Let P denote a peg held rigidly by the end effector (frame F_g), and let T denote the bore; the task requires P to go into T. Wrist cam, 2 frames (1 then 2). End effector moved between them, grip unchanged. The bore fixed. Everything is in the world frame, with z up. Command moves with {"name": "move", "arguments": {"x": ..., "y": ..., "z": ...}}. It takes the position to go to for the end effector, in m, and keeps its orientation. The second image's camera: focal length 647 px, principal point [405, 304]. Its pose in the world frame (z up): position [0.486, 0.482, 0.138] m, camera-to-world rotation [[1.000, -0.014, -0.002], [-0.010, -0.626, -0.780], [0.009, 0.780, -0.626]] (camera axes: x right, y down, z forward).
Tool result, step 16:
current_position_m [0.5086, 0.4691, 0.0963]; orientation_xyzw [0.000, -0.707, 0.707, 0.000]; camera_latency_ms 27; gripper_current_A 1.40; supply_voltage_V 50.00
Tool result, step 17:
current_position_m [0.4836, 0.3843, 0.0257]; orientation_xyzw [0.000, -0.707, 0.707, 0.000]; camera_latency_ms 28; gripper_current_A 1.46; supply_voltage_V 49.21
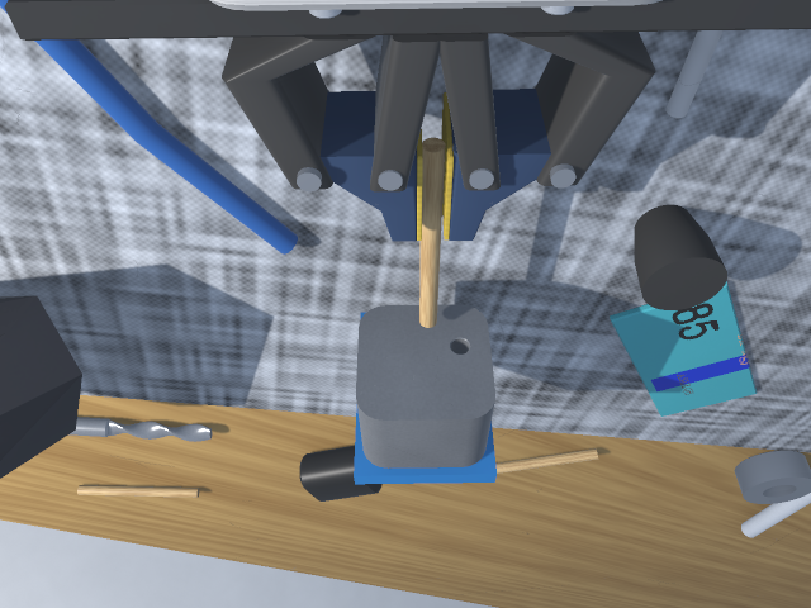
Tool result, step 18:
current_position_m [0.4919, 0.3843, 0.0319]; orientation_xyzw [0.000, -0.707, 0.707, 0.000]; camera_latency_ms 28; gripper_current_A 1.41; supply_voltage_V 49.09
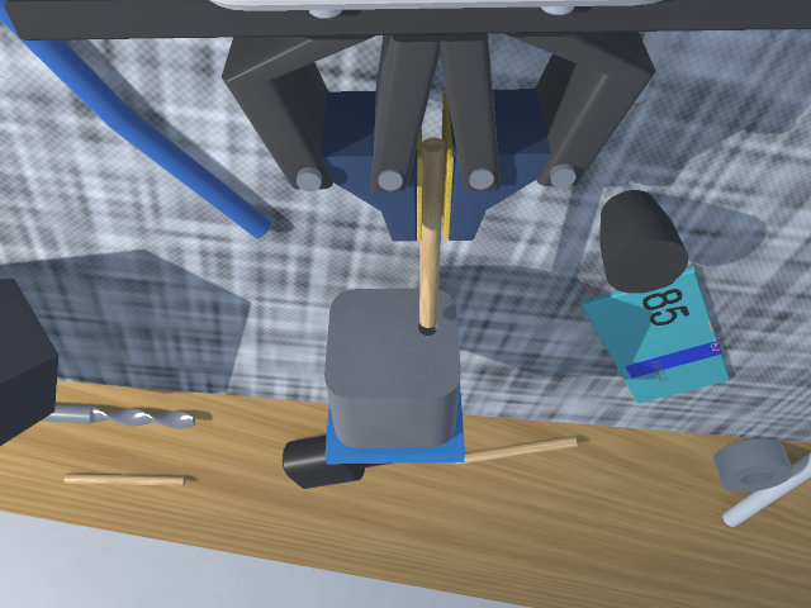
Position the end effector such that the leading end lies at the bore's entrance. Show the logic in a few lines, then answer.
Now at [0.4919, 0.3843, 0.0319]
Move by [0.0000, -0.0032, -0.0001]
x: 0.4919 + 0.0000 = 0.4919
y: 0.3843 - 0.0032 = 0.3811
z: 0.0319 - 0.0001 = 0.0318
So: {"name": "move", "arguments": {"x": 0.4919, "y": 0.3811, "z": 0.0318}}
